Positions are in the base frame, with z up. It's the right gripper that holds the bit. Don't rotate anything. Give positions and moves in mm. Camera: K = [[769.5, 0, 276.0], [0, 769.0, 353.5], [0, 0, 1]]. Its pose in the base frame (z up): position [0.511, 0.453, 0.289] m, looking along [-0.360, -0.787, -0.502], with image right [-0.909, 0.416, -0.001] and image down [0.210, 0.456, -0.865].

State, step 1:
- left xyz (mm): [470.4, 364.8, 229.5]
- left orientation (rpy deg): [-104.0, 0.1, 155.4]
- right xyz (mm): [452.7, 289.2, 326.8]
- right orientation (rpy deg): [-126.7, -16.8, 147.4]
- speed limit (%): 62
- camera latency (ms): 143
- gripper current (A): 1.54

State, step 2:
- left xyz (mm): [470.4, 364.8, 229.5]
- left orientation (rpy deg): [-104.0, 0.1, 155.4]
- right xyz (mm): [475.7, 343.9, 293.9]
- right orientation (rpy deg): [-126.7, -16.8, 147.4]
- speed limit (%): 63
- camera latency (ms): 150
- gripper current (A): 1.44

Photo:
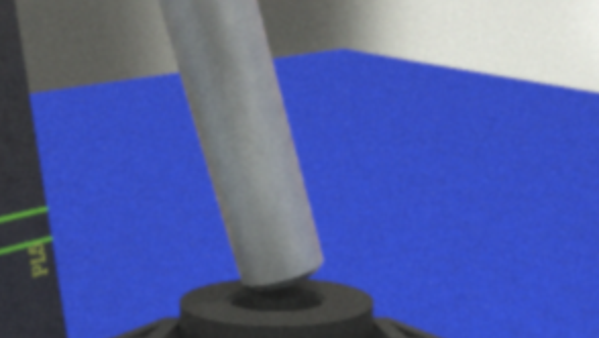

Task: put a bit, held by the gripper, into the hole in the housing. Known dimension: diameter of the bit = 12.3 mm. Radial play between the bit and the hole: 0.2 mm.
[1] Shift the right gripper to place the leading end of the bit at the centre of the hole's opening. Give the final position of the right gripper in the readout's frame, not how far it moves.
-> [479.4, 349.1, 293.7]
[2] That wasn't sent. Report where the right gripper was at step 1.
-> [452.7, 289.2, 326.8]
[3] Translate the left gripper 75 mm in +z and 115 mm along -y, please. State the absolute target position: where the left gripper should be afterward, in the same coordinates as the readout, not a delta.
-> [470.4, 249.8, 304.5]
